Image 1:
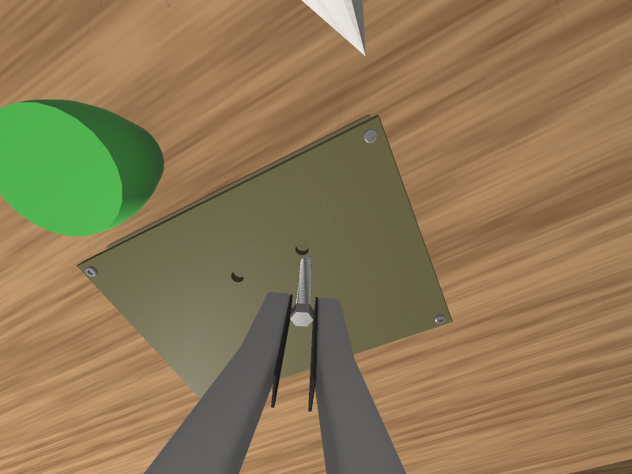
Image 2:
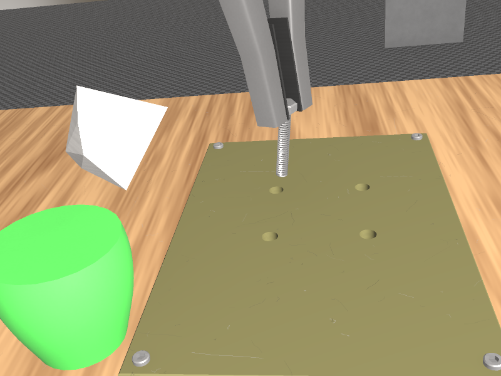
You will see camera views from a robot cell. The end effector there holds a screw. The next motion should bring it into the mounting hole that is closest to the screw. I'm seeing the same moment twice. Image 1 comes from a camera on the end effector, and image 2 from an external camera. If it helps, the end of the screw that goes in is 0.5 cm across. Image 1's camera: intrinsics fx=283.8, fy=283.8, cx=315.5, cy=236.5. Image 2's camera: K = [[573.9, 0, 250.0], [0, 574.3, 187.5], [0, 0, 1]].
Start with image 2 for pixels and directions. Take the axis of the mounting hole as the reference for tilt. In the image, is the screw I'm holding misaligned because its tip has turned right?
No
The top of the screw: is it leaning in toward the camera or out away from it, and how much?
In toward the camera, 4 degrees
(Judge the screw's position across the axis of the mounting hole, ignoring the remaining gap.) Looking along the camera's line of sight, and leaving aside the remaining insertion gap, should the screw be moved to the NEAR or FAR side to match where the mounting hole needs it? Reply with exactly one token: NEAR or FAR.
NEAR
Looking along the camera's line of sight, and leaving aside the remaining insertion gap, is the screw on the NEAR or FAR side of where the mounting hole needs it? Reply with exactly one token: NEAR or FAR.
FAR
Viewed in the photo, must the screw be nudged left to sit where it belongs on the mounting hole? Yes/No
Yes
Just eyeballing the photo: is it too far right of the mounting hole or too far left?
It's too far right.
